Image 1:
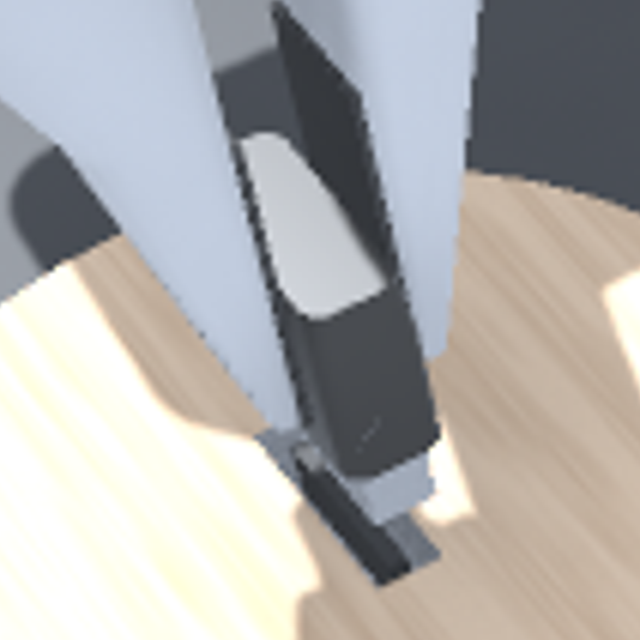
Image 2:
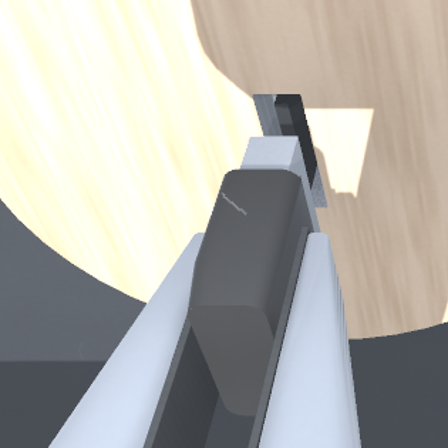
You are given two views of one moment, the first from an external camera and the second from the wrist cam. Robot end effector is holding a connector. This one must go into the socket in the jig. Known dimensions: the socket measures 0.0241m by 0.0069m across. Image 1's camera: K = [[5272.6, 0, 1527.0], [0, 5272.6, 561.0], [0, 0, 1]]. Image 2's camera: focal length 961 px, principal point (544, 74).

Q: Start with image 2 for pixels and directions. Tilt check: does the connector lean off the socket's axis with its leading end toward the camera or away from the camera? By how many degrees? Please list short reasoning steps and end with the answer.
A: If it were straight, the connector would be seen about 50° from end-on
It's seen about 50° from end-on
Its tail end leans 50 - 50 = 0°
Answer: 0°
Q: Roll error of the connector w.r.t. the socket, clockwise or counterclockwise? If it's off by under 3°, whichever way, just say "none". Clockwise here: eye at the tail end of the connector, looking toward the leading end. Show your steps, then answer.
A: Across its leading end, its midline runs from (266, 194) to (312, 194)
Matched to the socket, that would run from (267, 194) to (312, 193)
So it's rolled about 1° clockwise
Answer: none
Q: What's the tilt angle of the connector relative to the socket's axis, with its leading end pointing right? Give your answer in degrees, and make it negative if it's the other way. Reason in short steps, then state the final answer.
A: Leading end at (289, 194)
20 mm back along its center line: (258, 312)
If it were straight, that would be at (258, 312)
The difference has a component of 0.0 px left
At about 8.06 px/mm, that's 0.0 / 8.06 = 0.0 mm
Its tail end leans asin(0.0 / 20) = 0° that way
Answer: 0
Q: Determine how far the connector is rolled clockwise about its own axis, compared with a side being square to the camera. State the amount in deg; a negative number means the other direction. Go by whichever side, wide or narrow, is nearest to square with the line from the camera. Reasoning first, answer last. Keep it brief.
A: Across its leading end, its midline runs from (266, 194) to (312, 194)
Square to the camera, that would run from (266, 189) to (312, 199)
So it's rolled about 19° counterclockwise
Answer: -19
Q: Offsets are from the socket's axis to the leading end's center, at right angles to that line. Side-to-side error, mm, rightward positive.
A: 1.1 mm
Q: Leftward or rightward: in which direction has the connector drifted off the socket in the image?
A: Rightward
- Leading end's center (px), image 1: (344, 435)
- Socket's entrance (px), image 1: (347, 495)
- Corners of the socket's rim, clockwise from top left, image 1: (252, 436), (317, 404), (444, 556), (377, 590)
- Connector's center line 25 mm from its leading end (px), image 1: (296, 242)
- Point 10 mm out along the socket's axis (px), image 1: (328, 422)
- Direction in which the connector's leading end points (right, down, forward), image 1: [0.00, 0.66, 0.75]
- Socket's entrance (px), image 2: (292, 154)
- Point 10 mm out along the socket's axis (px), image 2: (278, 205)
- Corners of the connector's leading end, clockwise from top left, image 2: (250, 135), (298, 135), (324, 246), (281, 246)
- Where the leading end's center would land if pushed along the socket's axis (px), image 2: (299, 155)
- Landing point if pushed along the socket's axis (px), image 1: (359, 491)
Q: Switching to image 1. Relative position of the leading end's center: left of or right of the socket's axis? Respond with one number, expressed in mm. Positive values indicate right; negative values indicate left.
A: 1.1
